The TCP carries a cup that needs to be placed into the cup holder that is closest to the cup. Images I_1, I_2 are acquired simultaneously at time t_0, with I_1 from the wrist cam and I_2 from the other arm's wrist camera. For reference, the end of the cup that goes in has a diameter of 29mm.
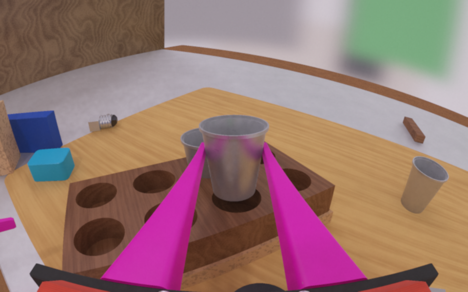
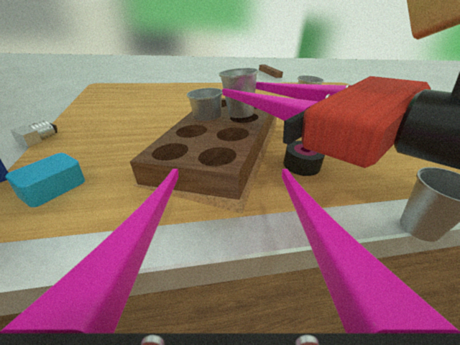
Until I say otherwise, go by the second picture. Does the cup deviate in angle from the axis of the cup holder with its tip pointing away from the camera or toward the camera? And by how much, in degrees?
Toward, 1 degree
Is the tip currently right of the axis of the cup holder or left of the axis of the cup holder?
Left
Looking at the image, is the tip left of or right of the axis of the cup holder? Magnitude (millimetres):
Left, 3.4 mm
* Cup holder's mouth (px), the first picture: [236, 197]
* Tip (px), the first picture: [234, 189]
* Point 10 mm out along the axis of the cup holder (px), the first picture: [236, 185]
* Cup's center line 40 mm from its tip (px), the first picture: [233, 134]
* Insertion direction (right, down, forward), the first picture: [0.00, 0.91, 0.41]
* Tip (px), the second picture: [241, 113]
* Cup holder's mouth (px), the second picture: [244, 117]
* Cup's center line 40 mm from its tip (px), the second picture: [238, 78]
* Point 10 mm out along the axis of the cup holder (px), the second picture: [243, 109]
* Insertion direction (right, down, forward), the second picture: [0.06, 0.83, 0.55]
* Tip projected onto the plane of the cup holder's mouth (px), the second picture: [241, 117]
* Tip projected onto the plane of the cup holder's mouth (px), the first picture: [234, 194]
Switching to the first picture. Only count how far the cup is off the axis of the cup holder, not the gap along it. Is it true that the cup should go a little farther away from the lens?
No
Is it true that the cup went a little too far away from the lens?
Yes
